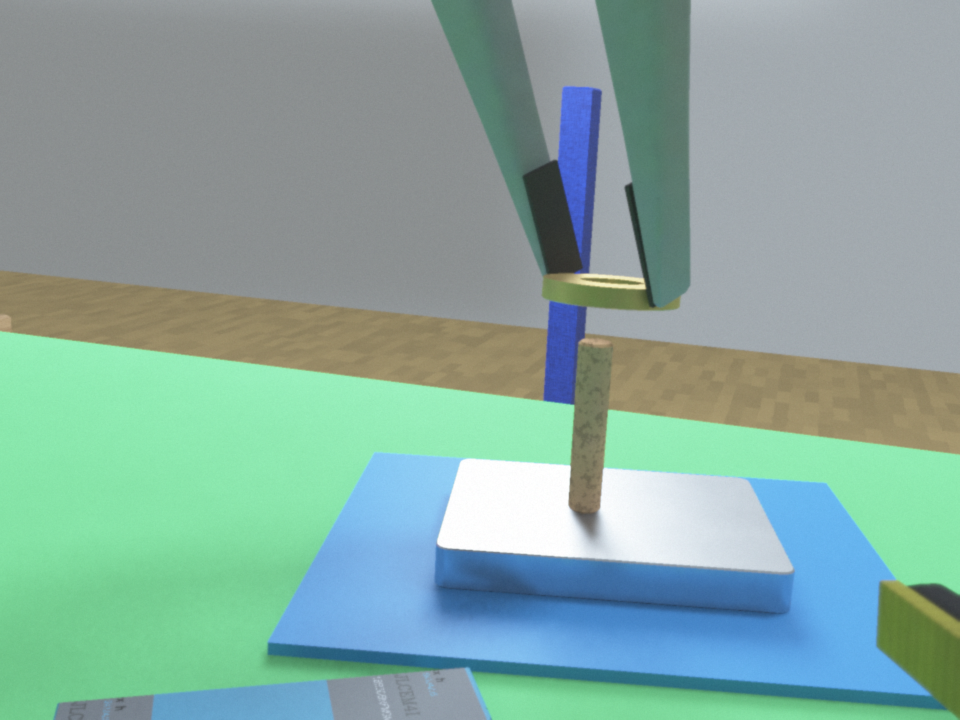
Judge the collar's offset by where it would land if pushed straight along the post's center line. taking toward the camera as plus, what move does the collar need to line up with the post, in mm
-4.3 mm
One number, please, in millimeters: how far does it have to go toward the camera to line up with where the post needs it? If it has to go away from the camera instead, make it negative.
-4.3 mm
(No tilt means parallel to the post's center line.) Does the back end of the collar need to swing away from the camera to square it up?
No
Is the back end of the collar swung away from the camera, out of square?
Yes
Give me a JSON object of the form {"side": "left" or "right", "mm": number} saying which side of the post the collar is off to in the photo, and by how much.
{"side": "right", "mm": 3.5}
